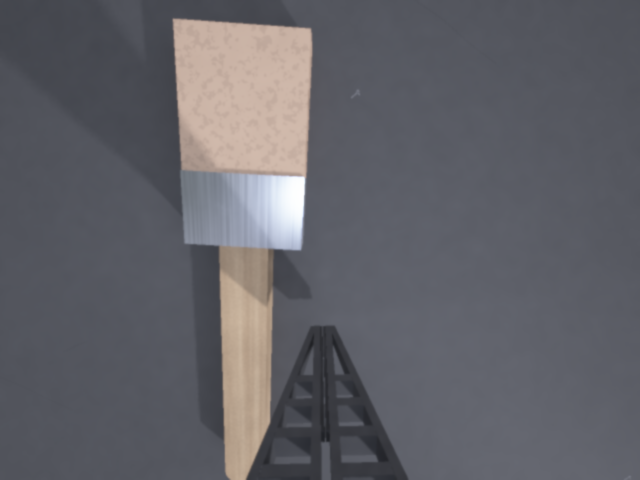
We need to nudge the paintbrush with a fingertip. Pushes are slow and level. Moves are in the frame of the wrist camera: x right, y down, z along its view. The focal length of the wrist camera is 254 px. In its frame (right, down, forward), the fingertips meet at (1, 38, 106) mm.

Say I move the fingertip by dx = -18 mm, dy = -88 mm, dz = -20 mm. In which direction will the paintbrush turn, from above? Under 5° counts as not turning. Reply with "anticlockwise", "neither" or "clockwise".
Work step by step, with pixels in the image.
The push goes from (322, 329) to (269, 90).
In the image, it goes mostly up.
The center of mass is at (247, 252).
The push's line passes right of the center of mass.
Pushing up, right of the center of mass, turns it counterclockwise.
Answer: anticlockwise

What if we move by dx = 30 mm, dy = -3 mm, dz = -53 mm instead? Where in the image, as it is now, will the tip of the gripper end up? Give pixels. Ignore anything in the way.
(468, 406)
